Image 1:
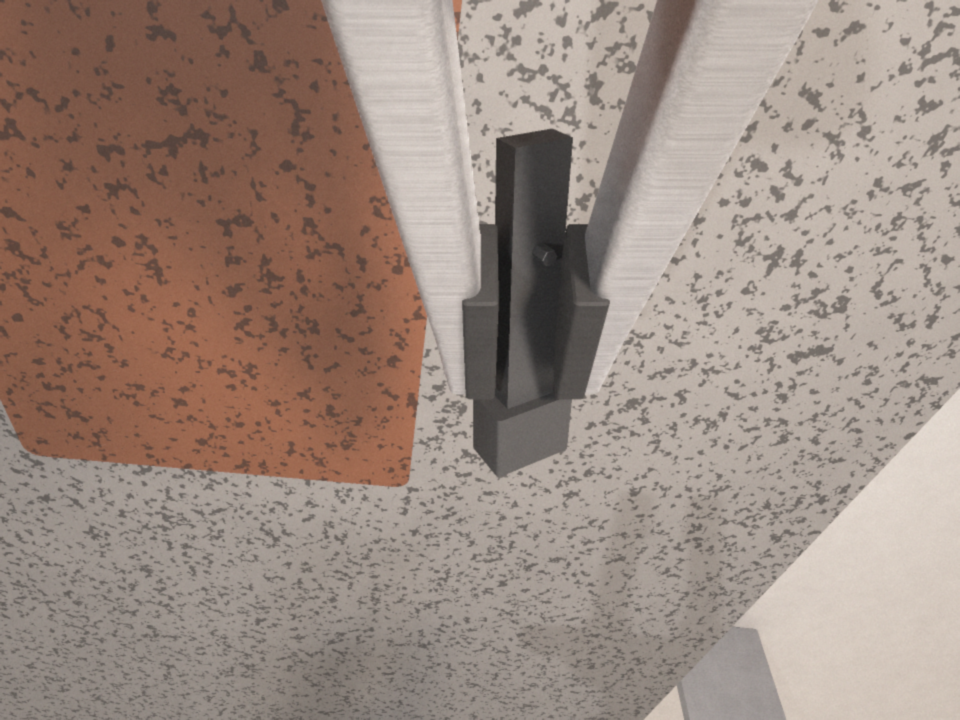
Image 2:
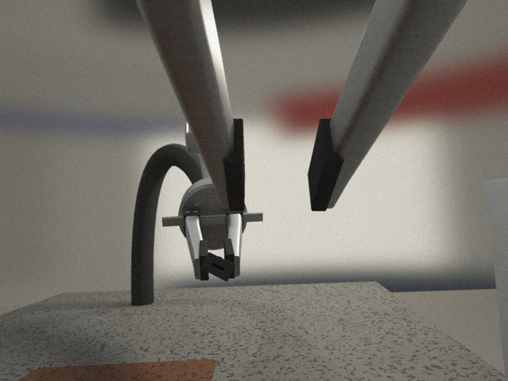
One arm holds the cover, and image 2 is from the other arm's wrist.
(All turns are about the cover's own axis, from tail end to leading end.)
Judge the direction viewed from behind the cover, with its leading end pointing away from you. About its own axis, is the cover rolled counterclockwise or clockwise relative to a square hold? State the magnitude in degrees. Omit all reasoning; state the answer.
Counterclockwise, 30°
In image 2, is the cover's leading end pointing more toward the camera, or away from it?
Toward
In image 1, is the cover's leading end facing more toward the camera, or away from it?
Away
